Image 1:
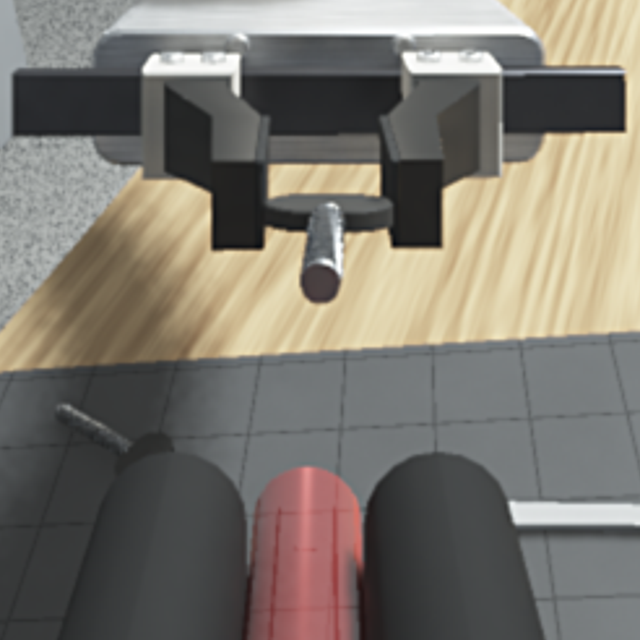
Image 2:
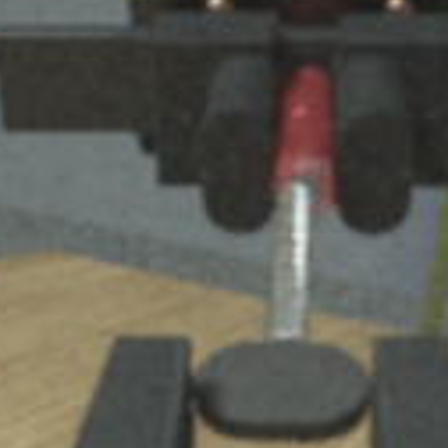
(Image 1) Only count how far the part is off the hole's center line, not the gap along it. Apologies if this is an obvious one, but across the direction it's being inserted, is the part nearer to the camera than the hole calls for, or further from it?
nearer
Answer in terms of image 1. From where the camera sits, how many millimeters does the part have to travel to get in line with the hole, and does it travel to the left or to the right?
0.9 mm, to the left
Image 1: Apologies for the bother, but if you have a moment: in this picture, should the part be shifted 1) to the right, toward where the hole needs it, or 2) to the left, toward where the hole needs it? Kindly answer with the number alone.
2
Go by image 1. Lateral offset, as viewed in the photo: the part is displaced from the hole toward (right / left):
Right
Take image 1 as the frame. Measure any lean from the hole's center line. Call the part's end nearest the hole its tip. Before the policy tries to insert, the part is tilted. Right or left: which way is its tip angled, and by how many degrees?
Left, 2 degrees
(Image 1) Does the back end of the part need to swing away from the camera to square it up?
No
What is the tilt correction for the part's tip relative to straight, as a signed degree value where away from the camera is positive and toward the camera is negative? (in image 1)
+8°
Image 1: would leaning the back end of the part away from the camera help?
no
